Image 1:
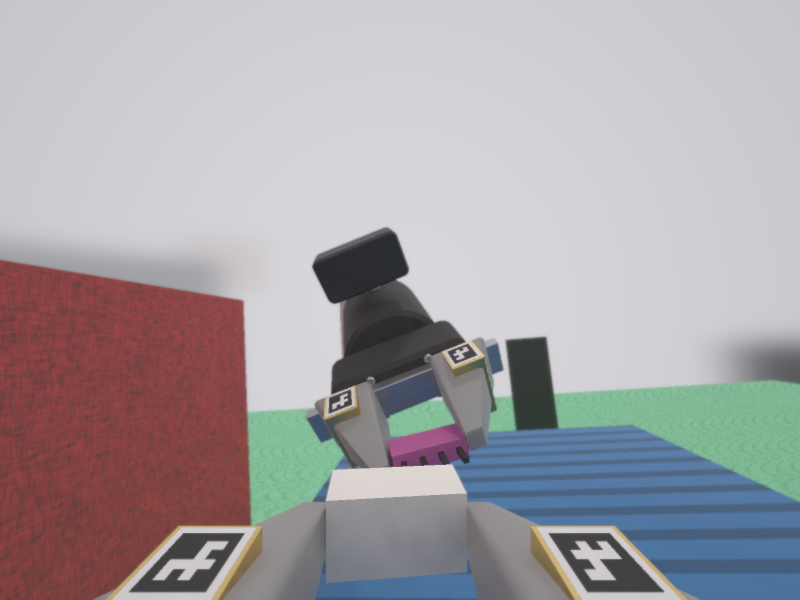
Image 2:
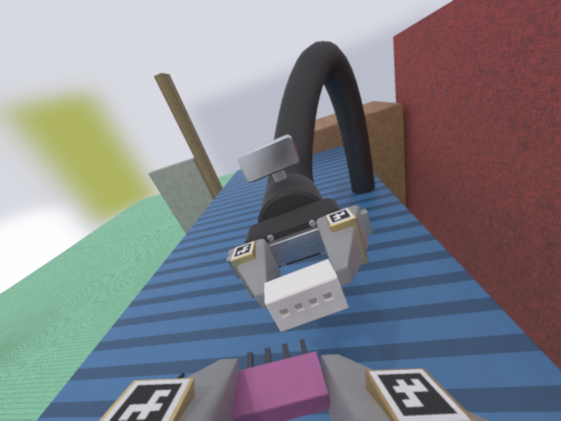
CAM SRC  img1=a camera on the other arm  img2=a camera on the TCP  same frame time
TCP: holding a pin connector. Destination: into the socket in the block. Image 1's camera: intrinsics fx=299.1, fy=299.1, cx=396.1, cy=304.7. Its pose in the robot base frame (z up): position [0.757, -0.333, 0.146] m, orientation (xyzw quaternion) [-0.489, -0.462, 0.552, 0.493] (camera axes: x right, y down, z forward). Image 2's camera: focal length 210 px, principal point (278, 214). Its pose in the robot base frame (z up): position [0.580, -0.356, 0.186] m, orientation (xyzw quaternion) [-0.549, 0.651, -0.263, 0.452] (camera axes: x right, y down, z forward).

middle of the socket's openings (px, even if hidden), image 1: (394, 495)
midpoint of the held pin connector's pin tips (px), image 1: (437, 468)
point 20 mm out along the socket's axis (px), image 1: (390, 463)
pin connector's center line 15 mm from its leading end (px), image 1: (428, 450)
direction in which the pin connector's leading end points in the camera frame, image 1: [0.13, -0.01, -0.99]
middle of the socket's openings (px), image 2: (306, 304)
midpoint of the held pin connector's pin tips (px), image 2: (276, 347)
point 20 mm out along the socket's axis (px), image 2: (315, 340)
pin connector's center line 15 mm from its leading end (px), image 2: (280, 384)
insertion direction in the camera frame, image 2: [-0.06, -0.36, 0.93]
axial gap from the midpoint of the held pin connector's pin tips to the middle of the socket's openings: 16.5 mm
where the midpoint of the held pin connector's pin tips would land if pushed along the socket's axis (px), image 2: (274, 317)
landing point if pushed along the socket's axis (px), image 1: (448, 495)
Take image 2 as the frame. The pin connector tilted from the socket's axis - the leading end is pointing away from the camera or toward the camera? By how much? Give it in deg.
0 deg
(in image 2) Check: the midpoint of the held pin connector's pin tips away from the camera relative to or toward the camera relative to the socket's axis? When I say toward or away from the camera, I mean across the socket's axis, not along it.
away
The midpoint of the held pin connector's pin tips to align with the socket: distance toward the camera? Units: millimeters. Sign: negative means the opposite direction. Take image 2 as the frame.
+5.3
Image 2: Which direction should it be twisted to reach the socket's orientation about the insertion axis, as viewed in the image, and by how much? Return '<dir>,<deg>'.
counterclockwise,11
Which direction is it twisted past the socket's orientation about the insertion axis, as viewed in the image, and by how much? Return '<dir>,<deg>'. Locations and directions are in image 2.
clockwise,11
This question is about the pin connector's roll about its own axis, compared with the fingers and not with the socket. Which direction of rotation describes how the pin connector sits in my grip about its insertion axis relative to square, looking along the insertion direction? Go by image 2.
Counterclockwise
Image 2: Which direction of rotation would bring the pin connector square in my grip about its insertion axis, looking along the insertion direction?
Clockwise
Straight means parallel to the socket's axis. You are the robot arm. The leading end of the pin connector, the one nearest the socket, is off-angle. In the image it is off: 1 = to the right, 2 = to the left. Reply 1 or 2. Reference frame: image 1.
1
